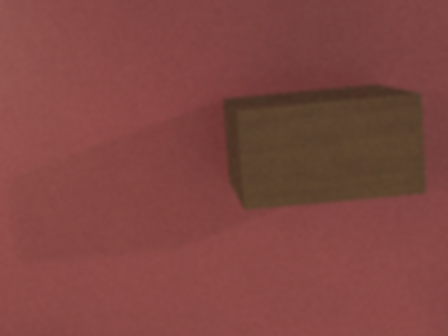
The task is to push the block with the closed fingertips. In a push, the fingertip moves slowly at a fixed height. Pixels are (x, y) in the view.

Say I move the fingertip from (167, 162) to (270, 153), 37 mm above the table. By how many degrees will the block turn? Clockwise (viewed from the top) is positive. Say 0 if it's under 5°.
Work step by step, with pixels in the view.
In the view, it goes mostly right.
The center of mass is at (315, 142). Projected to the push's height, it's at (325, 148).
The push's line passes through the center of mass.
Pushing right, through the center of mass, slides it with almost no turn.
Answer: 0
